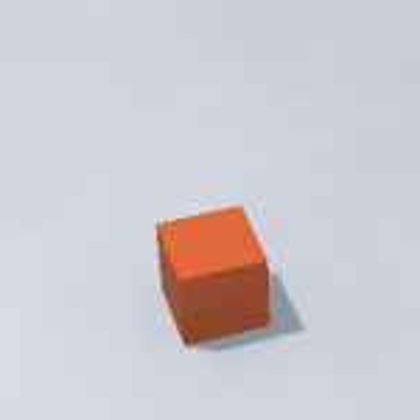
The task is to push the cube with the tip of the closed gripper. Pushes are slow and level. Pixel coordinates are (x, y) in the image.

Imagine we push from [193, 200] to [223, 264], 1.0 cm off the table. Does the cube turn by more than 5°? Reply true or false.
true
